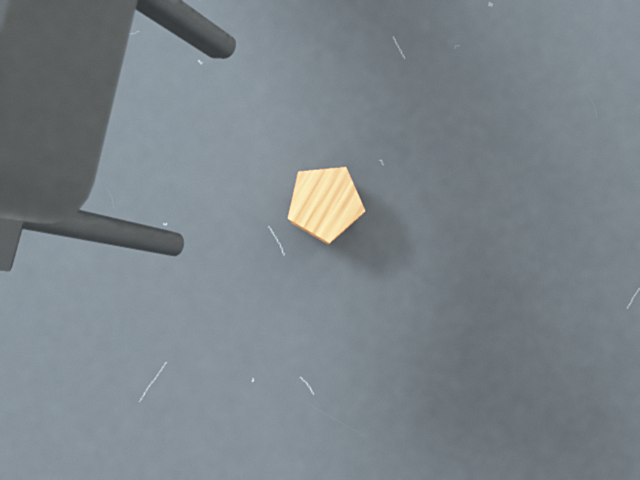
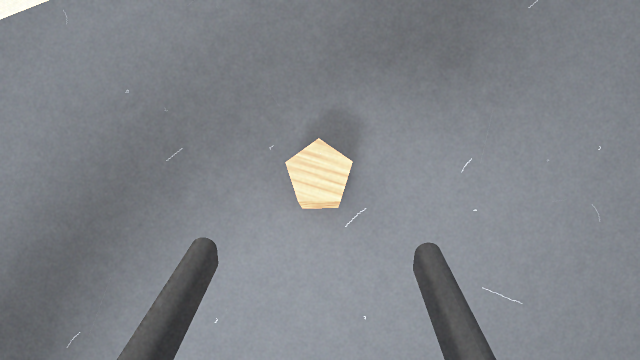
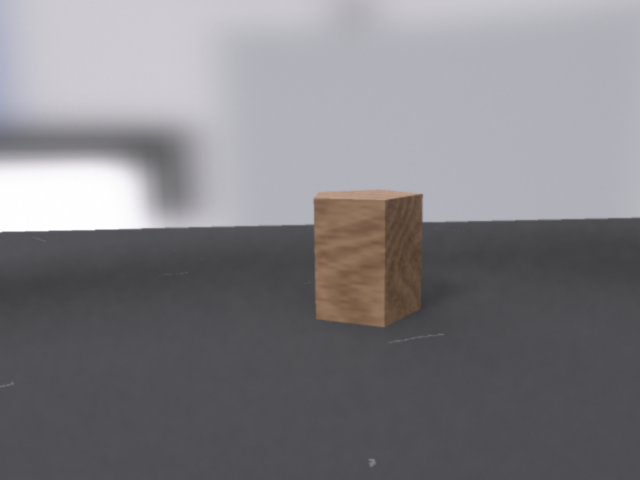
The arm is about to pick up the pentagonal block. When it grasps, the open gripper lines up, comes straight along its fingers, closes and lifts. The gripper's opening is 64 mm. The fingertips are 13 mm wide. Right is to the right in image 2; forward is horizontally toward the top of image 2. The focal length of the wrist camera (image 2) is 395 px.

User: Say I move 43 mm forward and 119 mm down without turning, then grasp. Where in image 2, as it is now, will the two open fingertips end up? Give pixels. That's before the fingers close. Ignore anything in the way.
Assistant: (269, 183) and (368, 185)

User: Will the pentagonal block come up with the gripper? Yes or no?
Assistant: Yes

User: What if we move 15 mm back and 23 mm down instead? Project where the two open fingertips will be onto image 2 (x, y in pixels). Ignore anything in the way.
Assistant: (232, 291) and (401, 296)

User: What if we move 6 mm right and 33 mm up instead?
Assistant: (206, 257) and (466, 263)

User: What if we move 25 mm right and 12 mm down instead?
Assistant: (295, 253) and (474, 257)

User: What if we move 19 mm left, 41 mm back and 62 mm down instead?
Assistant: (208, 340) and (345, 344)
